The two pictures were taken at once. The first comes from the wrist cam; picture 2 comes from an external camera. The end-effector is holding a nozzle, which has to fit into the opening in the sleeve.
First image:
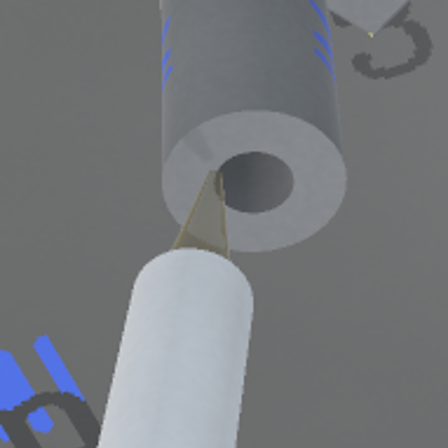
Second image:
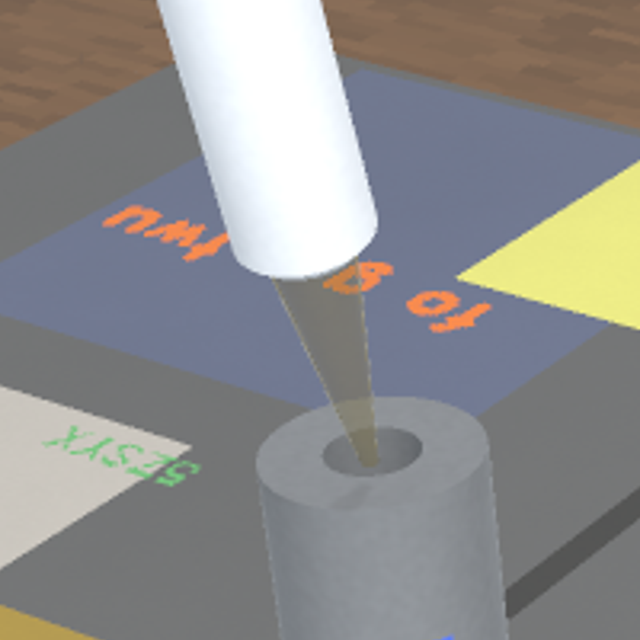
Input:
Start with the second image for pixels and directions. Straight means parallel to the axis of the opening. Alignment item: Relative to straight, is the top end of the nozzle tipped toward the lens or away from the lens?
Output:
The top end is tipped 10° toward the lens.
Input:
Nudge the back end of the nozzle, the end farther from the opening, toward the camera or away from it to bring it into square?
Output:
Away from it
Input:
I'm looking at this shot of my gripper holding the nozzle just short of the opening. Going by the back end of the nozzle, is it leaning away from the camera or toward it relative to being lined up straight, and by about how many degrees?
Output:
Toward the camera, 10°
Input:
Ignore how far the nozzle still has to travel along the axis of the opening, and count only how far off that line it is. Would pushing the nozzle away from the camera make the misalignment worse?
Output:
No
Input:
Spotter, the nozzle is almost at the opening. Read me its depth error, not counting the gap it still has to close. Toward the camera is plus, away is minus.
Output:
+3.5 mm
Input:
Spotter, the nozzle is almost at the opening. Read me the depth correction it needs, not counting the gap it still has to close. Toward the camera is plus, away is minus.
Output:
-3.5 mm
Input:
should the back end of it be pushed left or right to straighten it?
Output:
right
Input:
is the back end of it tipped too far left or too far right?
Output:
left
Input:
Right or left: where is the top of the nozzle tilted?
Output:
left
